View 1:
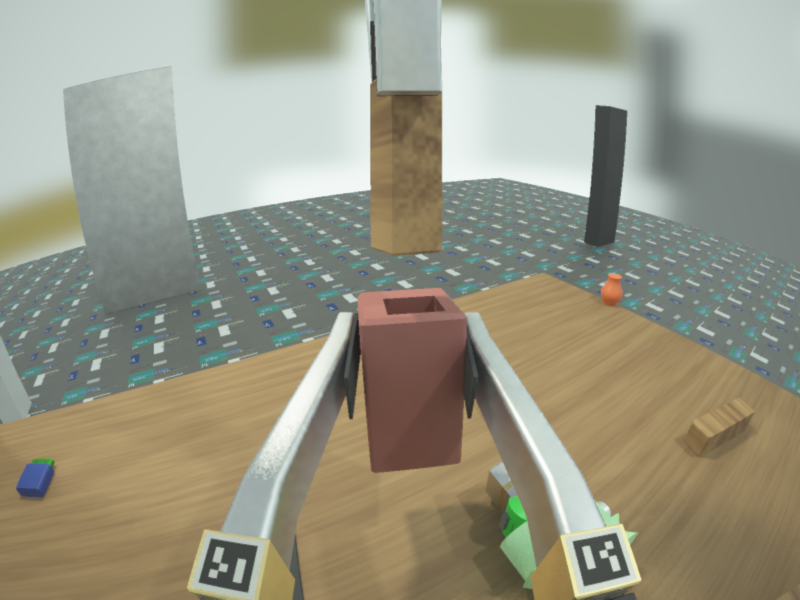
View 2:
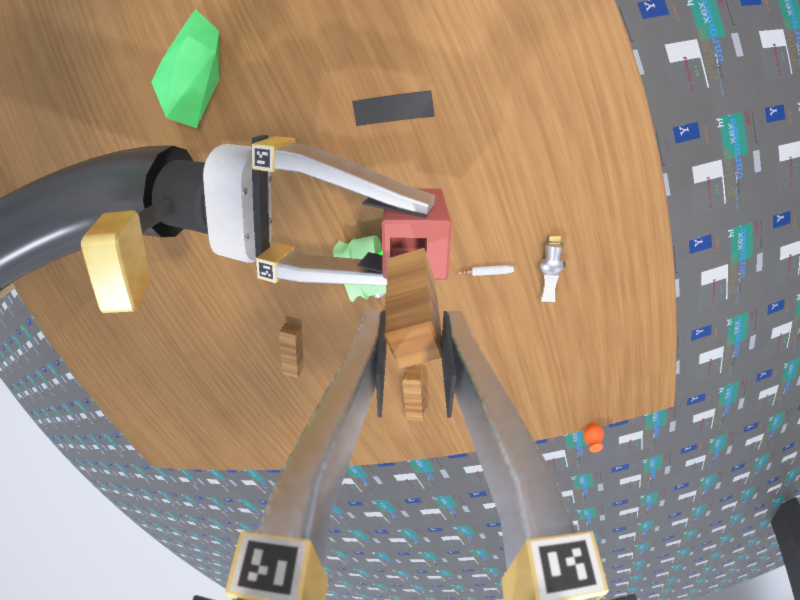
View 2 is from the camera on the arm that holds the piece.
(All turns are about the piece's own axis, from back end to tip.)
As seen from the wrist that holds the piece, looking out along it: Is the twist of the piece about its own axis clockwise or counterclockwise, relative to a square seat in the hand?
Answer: counterclockwise
